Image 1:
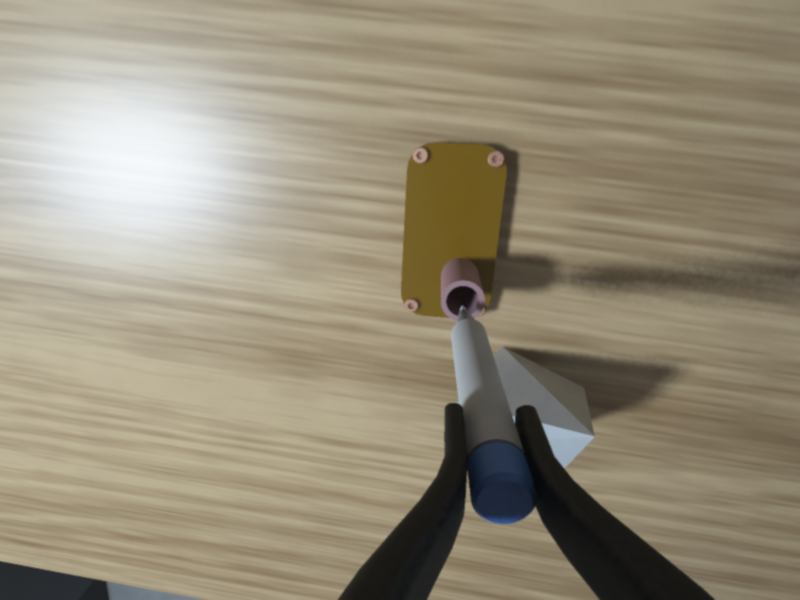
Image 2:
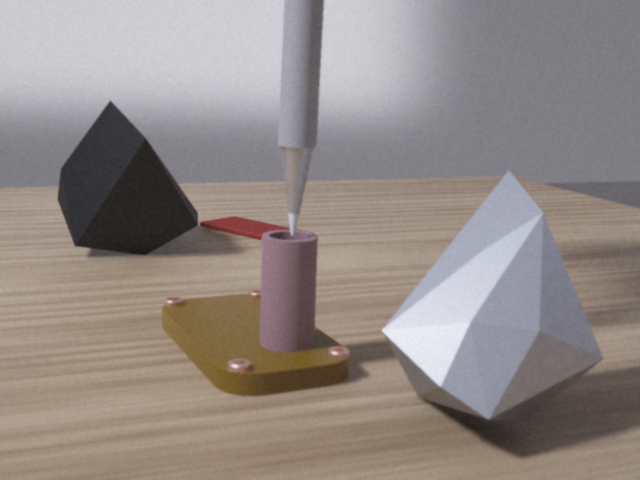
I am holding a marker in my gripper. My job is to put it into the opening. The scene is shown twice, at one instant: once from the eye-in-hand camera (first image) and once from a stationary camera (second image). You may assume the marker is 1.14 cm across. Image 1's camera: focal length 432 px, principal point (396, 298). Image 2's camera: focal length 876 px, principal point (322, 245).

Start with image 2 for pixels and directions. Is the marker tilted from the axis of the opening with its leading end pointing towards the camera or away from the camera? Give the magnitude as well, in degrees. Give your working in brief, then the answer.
If it were straight, the marker would be seen about 78° from end-on
It's seen about 80° from end-on
Its back end leans 80 - 78 = 2° away from the camera, so its leading end points towards the camera
=> towards, 2°

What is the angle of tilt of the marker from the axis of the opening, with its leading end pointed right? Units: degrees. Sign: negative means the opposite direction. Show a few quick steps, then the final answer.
Leading end at (292, 235)
50 mm back along its center line: (301, 65)
If it were straight, that would be at (297, 64)
The difference has a component of 3.6 px right
At about 3.47 px/mm, that's 3.6 / 3.47 = 1.0 mm
Its back end leans asin(1.0 / 50) = 1° that way, so its leading end points left
=> -1

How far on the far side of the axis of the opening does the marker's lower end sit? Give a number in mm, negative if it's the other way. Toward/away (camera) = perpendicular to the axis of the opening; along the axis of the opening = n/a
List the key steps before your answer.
Image 2: leading end at (292, 235), opening at (289, 235)
Image 1: leading end at (462, 307), opening at (462, 301)
Let g be the gap along the axis, d the offset away from image 2's camera, and s the offset to the right in image 2
s ≈ 0.9 mm
In image 2 it looks 0.2 mm out along the axis: 0.98 g + 0.21 d = 0.2
In image 1 it looks 2.1 mm out along the axis: 0.35 g - 0.77 d + 0.54 s = 2.1
Solving: g = 0.6 mm, d = -1.8 mm
=> -1.8
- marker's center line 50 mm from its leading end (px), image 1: (475, 368)
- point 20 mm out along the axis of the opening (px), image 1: (465, 321)
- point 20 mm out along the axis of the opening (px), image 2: (291, 169)
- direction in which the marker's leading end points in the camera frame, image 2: [-0.05, 0.98, 0.19]
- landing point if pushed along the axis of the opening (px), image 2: (292, 237)
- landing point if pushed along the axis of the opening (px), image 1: (462, 306)

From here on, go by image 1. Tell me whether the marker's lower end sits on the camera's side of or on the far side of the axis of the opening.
far side

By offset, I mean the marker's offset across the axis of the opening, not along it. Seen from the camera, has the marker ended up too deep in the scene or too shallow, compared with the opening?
Too deep
